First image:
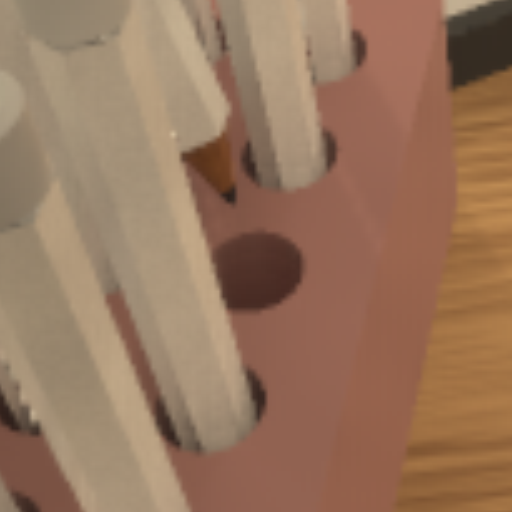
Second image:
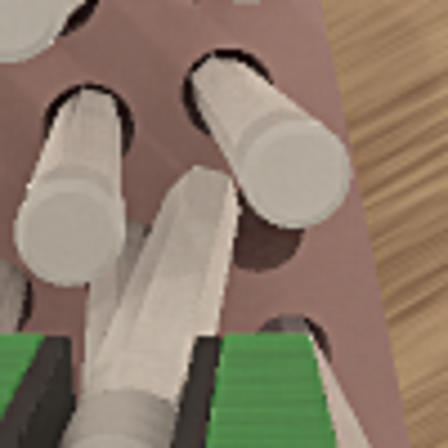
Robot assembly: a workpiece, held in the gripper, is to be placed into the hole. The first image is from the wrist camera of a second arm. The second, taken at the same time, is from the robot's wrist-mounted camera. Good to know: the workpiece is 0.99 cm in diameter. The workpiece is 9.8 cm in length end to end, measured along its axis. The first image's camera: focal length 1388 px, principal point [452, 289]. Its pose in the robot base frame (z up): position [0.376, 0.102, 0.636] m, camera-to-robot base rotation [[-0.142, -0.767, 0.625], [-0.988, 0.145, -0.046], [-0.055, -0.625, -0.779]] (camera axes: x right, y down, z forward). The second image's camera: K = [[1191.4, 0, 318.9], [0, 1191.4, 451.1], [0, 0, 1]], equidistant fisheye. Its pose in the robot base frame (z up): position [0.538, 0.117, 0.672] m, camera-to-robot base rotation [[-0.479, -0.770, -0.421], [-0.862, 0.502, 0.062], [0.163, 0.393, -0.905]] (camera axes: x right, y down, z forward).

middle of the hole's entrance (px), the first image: [252, 270]
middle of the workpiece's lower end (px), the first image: [233, 202]
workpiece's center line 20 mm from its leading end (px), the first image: [179, 94]
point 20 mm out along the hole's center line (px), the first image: [224, 162]
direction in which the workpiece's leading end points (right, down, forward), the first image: [0.21, 0.61, 0.76]
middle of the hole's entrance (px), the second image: [259, 228]
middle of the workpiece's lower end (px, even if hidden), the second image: [212, 174]
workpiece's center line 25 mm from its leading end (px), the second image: [198, 219]
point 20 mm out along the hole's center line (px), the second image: [276, 261]
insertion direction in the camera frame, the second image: [-0.16, -0.39, 0.91]
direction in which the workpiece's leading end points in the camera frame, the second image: [-0.01, -0.45, 0.89]
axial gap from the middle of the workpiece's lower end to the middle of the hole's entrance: 1 mm
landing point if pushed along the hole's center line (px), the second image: [211, 172]
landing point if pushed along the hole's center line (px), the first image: [235, 209]
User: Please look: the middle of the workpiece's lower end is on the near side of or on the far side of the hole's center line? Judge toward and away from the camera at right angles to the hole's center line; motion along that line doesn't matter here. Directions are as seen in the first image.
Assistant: far side
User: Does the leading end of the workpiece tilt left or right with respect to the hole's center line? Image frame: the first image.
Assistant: right
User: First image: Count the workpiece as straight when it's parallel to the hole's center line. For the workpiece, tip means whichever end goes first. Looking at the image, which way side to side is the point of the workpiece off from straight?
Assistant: Right
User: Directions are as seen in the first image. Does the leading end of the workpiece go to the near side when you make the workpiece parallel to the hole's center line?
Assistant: no
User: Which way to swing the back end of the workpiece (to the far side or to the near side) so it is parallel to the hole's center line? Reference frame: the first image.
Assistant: near side
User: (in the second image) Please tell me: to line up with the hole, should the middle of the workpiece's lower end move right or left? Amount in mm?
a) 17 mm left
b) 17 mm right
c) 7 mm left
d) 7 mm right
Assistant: d
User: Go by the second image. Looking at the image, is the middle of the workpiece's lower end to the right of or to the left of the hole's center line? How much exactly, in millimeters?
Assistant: 7 mm left
